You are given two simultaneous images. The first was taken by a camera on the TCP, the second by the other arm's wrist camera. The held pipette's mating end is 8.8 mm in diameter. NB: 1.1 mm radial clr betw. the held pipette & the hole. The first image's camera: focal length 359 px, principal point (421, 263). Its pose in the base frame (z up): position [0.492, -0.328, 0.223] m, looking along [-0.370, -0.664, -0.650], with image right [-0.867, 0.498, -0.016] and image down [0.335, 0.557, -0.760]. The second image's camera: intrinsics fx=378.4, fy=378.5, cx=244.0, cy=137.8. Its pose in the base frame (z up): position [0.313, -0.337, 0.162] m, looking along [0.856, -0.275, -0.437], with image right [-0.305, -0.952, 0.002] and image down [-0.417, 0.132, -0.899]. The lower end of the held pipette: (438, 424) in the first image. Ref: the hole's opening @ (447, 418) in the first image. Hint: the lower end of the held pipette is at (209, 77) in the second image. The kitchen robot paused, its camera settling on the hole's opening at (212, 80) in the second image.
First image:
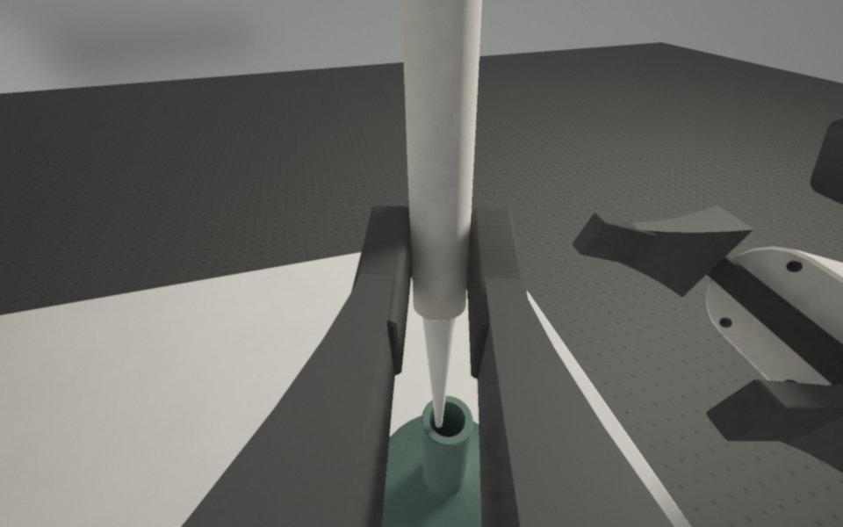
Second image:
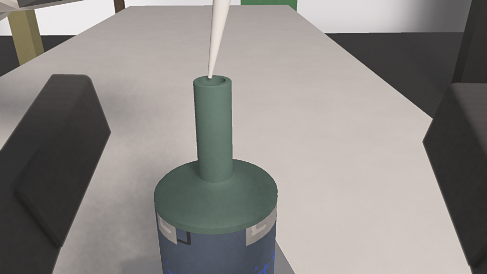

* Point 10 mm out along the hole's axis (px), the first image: (448, 402)
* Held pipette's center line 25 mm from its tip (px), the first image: (439, 363)
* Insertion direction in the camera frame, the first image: [0.02, 0.76, 0.65]
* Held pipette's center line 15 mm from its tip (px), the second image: (215, 42)
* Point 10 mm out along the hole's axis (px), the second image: (211, 56)
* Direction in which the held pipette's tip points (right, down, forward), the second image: [-0.19, 0.87, 0.46]
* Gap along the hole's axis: 0 mm
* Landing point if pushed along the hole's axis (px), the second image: (209, 78)
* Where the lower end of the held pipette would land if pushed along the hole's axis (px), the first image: (438, 425)
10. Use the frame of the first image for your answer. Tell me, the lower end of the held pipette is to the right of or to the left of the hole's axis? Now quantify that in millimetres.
3 mm left
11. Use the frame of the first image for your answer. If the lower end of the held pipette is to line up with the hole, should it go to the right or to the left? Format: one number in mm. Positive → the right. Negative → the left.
3
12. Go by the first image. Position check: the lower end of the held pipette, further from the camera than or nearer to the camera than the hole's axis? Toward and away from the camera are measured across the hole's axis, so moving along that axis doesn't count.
Nearer
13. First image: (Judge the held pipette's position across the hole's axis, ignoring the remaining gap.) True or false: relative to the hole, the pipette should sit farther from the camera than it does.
True
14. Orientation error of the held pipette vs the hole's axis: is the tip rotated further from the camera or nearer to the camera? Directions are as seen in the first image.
Nearer
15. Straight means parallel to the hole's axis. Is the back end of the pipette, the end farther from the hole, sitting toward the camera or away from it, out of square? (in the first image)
Away from it
